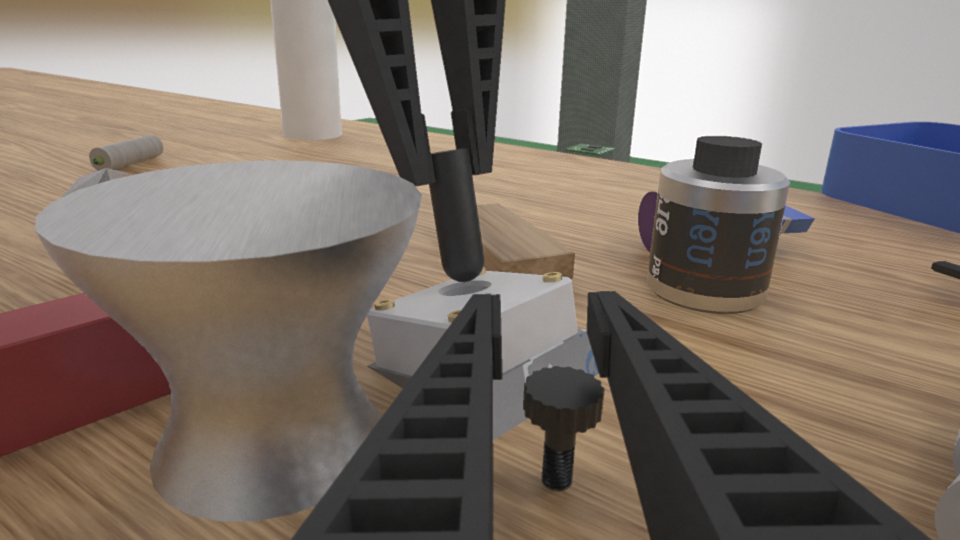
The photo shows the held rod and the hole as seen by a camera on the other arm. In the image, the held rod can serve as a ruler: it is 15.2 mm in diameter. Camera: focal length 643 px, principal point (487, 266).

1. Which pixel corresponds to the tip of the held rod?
(466, 281)
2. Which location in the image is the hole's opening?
(464, 287)
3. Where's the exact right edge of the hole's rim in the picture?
(487, 284)
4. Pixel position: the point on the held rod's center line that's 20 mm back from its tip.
(457, 225)
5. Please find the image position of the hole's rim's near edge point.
(465, 293)
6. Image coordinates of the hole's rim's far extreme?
(463, 282)
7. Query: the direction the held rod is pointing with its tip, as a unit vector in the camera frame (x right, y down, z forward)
[0.14, 0.97, 0.21]
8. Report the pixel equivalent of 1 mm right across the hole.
2.9
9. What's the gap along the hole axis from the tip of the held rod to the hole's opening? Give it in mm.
1.1 mm
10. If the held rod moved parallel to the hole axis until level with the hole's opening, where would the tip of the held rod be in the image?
(466, 284)
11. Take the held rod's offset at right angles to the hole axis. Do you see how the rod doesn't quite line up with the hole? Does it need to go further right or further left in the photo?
It needs to go further left.
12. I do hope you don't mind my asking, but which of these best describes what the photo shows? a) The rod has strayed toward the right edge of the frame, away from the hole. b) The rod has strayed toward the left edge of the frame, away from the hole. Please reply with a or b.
a
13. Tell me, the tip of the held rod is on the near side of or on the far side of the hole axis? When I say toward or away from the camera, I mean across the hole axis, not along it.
Far side
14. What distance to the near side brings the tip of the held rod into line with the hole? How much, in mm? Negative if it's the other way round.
5.2
